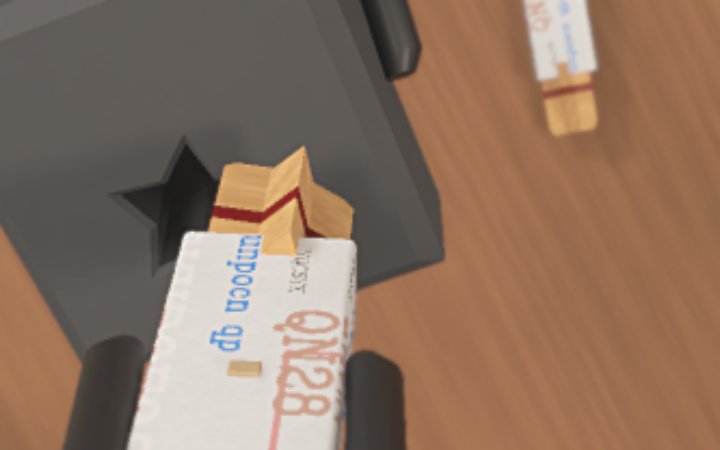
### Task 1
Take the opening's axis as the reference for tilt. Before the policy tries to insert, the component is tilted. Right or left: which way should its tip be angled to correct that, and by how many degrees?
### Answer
Left, 2.8 degrees

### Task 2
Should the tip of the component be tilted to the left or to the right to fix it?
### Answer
The tip should be tilted to the left.

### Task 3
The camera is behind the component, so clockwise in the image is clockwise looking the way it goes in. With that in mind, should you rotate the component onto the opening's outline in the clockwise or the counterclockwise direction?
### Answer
Rotate it in the counterclockwise direction.

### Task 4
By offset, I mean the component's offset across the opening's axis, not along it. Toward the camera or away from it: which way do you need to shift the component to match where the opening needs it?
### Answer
Away

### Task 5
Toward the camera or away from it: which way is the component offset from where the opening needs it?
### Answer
Toward

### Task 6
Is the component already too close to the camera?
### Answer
Yes

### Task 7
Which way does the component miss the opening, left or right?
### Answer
right

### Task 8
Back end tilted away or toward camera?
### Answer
away

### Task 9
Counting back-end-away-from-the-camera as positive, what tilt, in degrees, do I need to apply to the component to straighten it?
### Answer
-1.8 degrees
